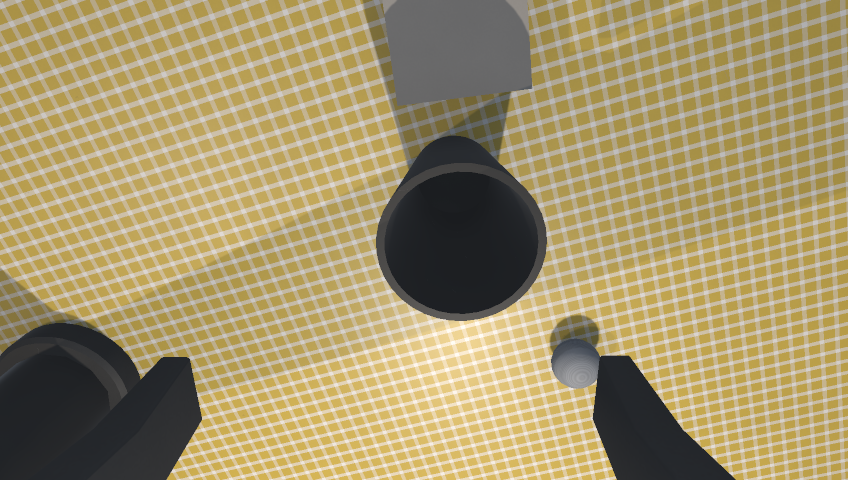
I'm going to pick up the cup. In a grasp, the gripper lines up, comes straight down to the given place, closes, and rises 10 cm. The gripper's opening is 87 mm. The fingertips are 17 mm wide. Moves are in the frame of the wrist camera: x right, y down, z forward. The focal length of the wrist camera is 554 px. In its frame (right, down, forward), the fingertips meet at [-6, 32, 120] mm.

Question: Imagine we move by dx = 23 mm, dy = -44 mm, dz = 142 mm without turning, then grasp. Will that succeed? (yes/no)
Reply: yes

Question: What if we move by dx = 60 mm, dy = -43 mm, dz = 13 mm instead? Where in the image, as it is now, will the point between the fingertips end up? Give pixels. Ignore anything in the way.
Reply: [645, 197]

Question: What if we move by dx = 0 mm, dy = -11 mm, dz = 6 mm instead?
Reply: [395, 332]

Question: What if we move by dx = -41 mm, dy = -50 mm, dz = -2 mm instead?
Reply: [200, 159]

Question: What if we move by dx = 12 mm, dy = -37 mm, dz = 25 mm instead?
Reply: [446, 222]

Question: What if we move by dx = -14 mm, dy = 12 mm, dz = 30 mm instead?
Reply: [347, 403]

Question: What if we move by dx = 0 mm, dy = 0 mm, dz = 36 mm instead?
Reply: [401, 354]

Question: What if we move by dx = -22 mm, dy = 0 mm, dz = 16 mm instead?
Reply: [310, 371]
